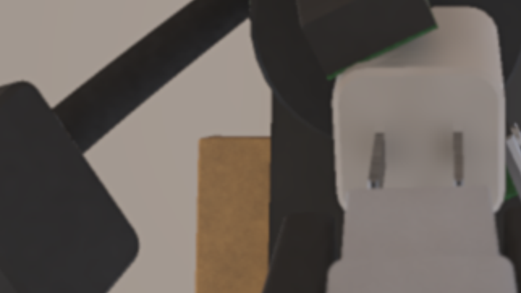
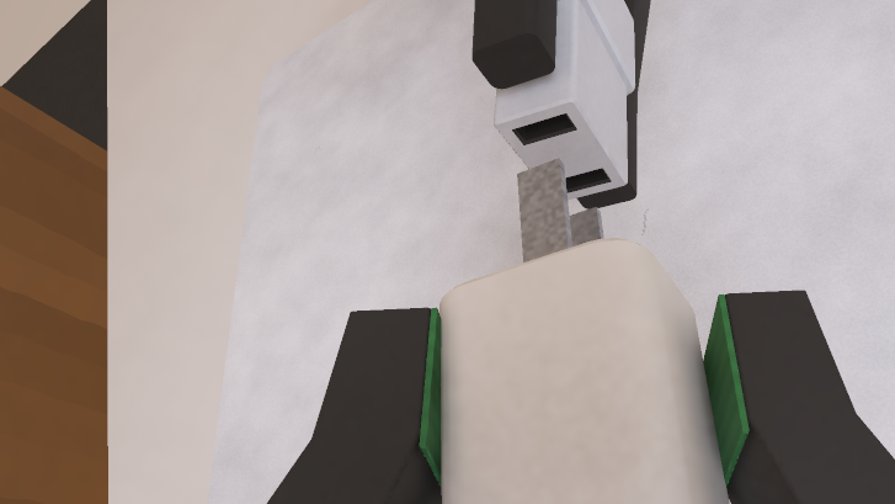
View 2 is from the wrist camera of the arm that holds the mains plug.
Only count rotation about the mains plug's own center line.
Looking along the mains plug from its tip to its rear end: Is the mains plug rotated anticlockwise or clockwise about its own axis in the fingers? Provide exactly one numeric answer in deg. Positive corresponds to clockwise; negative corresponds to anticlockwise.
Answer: 23
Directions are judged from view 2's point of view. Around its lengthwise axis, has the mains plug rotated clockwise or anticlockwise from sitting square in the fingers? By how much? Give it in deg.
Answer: 23° anticlockwise
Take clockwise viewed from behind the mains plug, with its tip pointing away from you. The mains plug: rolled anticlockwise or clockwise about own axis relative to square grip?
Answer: anticlockwise
